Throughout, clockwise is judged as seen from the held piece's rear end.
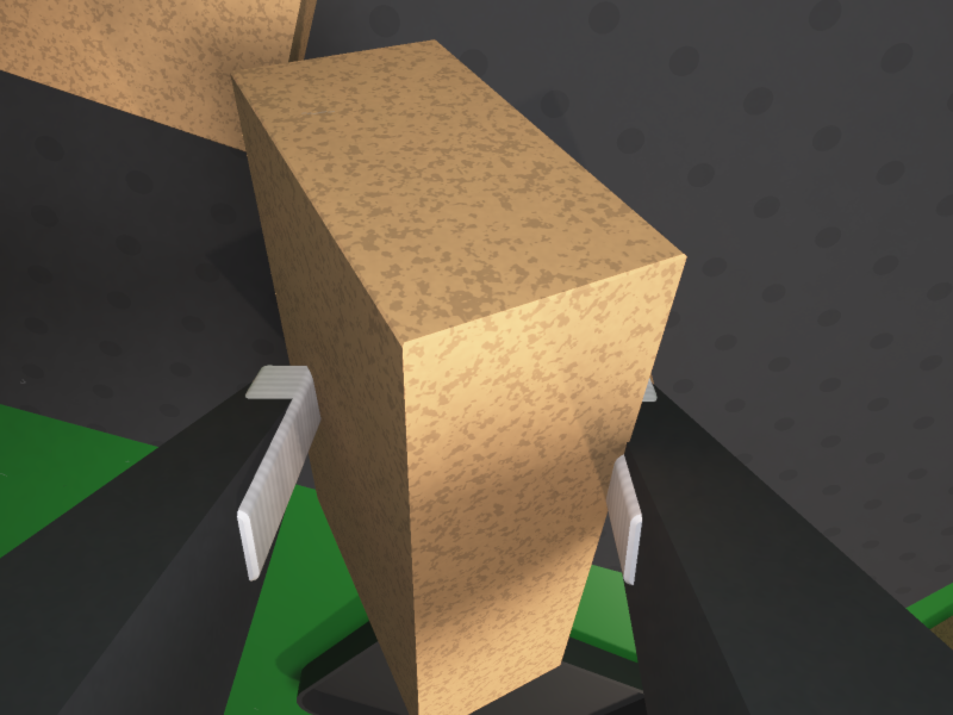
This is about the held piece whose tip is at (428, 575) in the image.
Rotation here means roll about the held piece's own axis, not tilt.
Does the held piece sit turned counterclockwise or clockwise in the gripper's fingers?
counterclockwise
